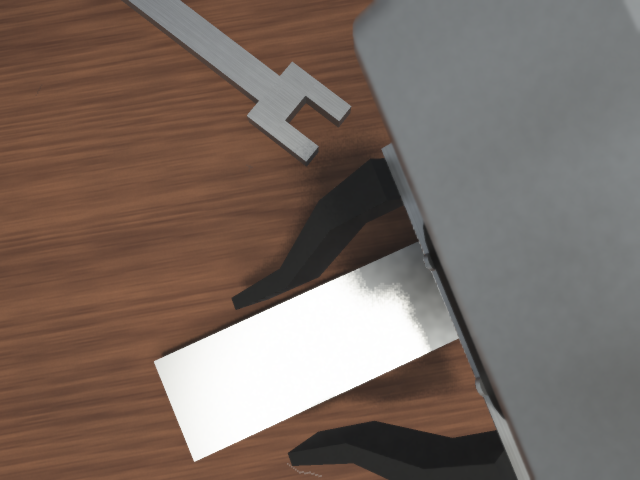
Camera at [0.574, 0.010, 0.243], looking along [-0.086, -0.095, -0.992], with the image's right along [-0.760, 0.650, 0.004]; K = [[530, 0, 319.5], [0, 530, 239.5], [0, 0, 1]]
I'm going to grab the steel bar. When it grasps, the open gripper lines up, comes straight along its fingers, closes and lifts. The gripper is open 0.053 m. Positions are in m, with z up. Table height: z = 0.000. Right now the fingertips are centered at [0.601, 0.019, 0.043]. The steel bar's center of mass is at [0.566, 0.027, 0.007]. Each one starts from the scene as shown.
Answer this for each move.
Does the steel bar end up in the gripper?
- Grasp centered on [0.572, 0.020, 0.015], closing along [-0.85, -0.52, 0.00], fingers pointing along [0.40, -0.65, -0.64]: No.
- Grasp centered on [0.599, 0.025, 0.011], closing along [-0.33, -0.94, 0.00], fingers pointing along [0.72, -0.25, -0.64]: No.
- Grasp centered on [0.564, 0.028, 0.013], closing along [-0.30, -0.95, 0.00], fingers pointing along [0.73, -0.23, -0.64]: Yes.
